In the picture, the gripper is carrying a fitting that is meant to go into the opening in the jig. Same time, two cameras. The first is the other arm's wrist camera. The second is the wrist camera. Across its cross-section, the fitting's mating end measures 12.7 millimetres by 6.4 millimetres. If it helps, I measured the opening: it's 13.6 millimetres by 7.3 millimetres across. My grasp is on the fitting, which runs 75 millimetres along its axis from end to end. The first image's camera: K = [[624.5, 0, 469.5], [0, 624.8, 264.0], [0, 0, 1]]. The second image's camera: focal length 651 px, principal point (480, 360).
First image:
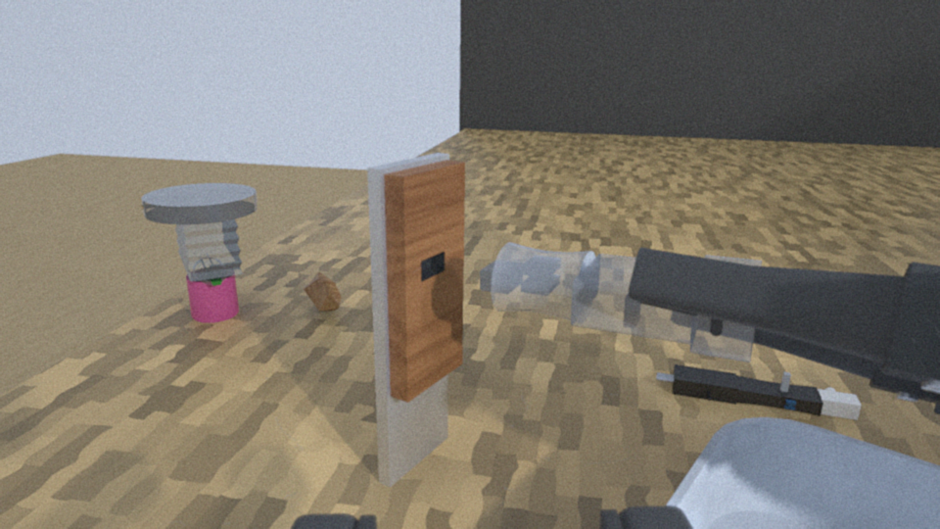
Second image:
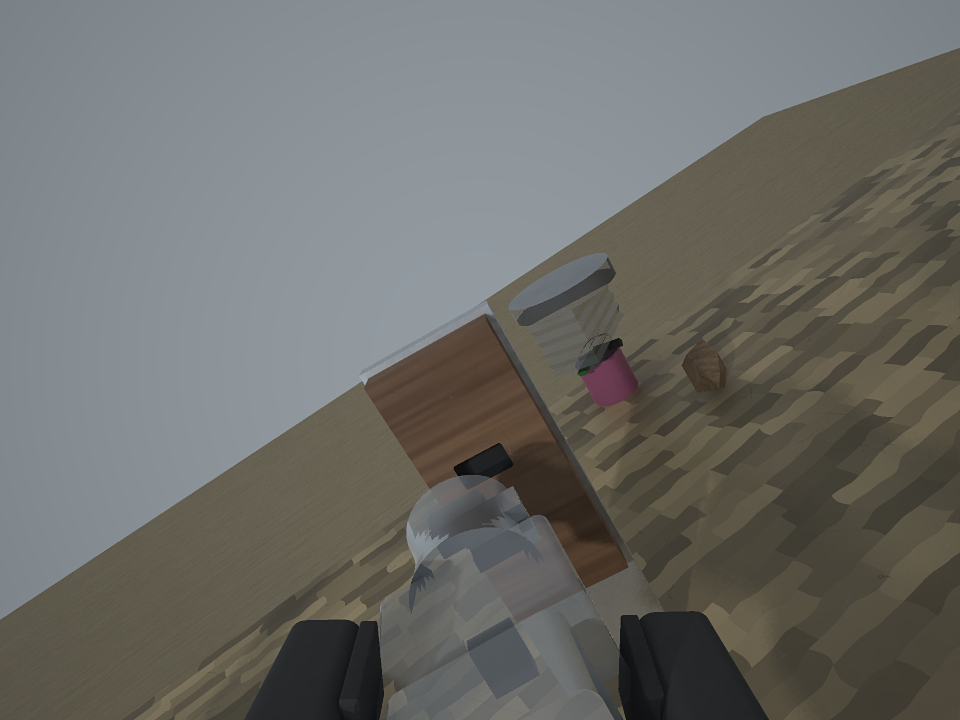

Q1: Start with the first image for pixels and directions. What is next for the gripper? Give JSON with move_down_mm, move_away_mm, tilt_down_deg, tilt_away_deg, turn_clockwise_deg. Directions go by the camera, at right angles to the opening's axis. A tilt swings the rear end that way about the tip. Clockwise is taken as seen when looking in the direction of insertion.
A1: {"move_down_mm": 1.3, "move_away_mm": 5.6, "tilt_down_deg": 5, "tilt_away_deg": -7, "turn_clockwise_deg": -2}

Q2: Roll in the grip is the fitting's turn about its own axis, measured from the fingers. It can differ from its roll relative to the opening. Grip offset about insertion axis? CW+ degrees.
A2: -26°

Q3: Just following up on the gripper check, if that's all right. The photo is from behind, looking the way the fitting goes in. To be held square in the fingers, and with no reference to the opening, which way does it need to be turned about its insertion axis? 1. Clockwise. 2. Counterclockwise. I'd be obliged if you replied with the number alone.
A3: 1
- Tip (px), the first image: (487, 274)
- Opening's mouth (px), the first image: (433, 266)
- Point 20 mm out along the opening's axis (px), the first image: (484, 278)
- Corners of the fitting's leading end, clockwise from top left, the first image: (480, 270), (495, 260), (495, 278), (480, 289)
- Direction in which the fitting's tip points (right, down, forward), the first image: [-0.91, -0.11, 0.40]
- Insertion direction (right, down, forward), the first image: [-0.84, -0.19, 0.51]
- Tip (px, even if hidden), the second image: (460, 513)
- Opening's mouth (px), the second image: (483, 466)
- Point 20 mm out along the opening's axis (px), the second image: (486, 506)
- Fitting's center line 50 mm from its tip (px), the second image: (495, 661)
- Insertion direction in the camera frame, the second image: [-0.03, -0.28, 0.96]
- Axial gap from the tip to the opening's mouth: 24 mm
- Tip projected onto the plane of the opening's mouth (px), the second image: (460, 464)
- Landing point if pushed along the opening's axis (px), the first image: (424, 260)

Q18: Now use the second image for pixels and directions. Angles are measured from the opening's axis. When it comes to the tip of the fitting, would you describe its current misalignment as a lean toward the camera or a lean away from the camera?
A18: Away
